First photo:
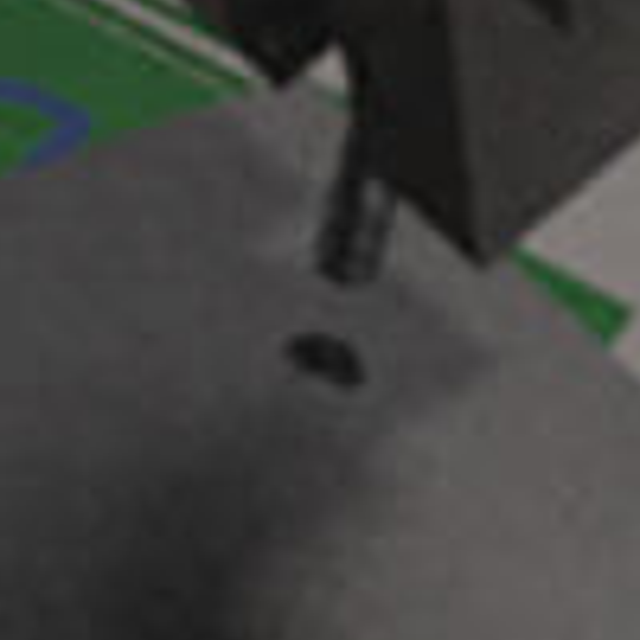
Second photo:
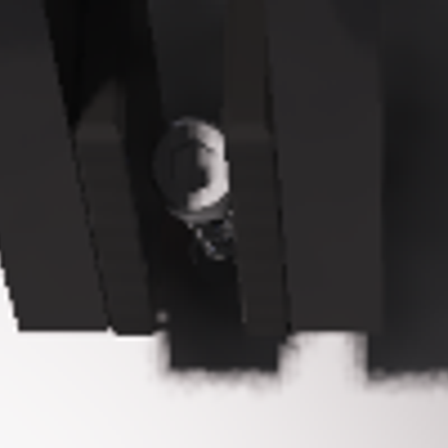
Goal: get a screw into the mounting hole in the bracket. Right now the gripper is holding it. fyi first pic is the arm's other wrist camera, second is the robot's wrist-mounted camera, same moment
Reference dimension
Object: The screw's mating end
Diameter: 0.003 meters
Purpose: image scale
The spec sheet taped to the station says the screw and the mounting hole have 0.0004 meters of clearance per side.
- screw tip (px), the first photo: (343,267)
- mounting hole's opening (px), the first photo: (324,362)
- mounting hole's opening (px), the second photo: (222,252)
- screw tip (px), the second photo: (220,233)
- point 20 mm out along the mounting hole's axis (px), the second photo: (191,179)
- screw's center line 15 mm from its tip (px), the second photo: (197,175)
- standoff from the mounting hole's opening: 5.1 mm
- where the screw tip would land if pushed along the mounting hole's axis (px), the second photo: (227,249)
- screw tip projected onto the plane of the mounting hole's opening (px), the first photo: (317,358)
